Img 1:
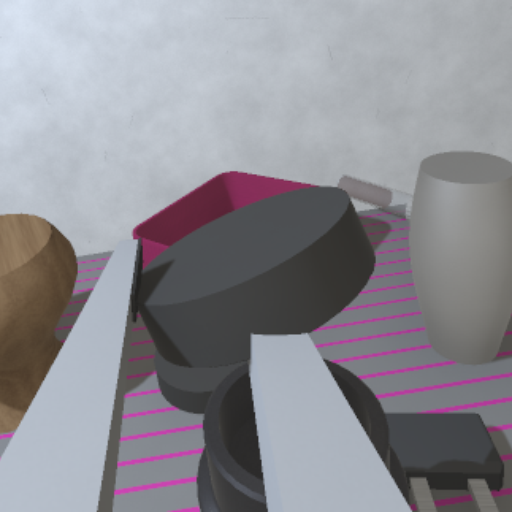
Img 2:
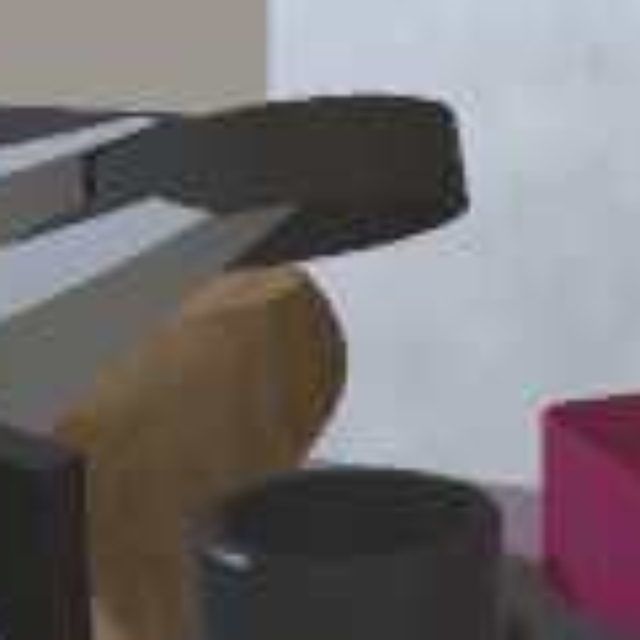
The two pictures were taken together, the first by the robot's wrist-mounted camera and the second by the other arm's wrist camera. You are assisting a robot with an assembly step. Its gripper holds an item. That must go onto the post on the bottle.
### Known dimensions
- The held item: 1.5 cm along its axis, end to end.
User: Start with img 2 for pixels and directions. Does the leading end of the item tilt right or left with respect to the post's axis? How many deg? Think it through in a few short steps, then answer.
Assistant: Leading end at [287, 235]
10 mm back along its center line: [279, 173]
If it were straight, that would be at [286, 172]
The difference has a component of 7.2 px left
At about 6.43 px/mm, that's 7.2 / 6.43 = 1.1 mm
Its top leans asin(1.1 / 10) = 6° that way, so its leading end points right
Answer: right, 6°
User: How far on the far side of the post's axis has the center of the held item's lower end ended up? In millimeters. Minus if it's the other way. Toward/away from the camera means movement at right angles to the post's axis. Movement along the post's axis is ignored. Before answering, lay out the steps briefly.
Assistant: Img 2: leading end at [287, 235], post at [345, 513]
Img 1: leading end at [261, 292], post at [291, 416]
Let g be the gap along the axis, d the offset away from img 2's camera, and s the offset to the right in img 2
s ≈ -7.4 mm
In img 2 it looks 43.2 mm out along the axis: 0.94 g + 0.33 d = 43.2
In img 1 it looks -4.2 mm across the axis (right is positive): -0.66 d + 0.75 s = -4.2
Solving: g = 46.7 mm, d = -2.0 mm
Answer: -2.0
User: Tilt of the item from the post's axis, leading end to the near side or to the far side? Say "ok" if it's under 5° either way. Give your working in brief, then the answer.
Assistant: If it were straight, the item would be seen about 79° from end-on
It's seen about 100° from end-on
Its top leans 100 - 79 = 21° to the far side, so its leading end points to the near side
Answer: near side
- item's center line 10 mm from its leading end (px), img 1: [244, 255]
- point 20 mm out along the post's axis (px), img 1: [286, 359]
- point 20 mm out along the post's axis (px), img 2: [340, 394]
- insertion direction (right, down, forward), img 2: [-0.01, 0.96, 0.29]
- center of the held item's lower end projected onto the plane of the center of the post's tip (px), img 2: [299, 519]
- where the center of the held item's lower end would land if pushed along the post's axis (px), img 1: [278, 436]
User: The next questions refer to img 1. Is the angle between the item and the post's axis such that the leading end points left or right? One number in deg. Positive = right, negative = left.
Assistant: 18
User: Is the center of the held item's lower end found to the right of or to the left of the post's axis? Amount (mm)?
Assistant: left, 4.3 mm
